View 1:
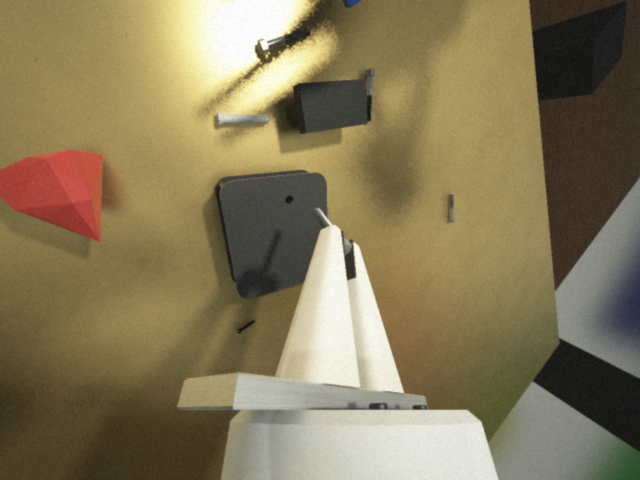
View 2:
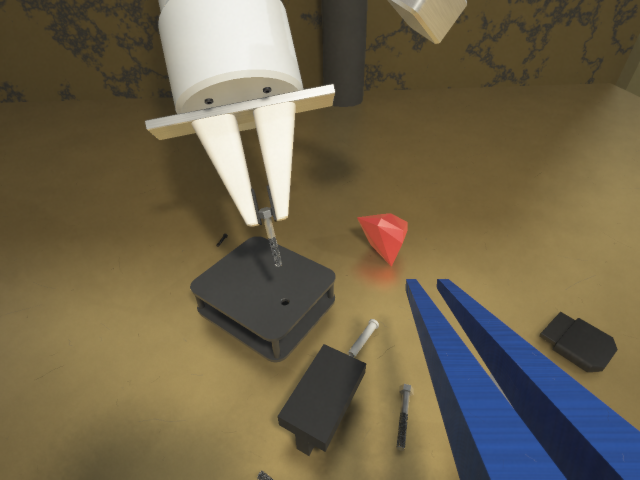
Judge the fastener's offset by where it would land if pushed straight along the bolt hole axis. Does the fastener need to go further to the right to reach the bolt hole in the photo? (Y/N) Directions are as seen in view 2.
Y
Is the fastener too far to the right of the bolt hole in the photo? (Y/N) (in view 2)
N
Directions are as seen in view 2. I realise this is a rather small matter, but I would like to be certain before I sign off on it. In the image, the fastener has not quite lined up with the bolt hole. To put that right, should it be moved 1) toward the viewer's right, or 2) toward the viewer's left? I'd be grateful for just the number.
1
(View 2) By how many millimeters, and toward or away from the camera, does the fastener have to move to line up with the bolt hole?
1.6 mm away from the camera.
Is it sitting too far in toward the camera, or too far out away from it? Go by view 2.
Too far in toward the camera
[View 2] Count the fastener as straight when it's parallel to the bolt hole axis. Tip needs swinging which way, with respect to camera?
Away from the camera.
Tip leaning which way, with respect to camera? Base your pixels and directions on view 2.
Toward the camera.
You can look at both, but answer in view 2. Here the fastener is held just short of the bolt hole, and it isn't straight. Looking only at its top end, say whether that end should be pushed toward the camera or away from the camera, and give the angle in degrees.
Toward the camera, 15.9°
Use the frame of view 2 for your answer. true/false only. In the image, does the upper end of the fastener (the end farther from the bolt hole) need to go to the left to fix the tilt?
false
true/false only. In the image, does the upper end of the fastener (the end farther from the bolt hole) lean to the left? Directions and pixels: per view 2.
true
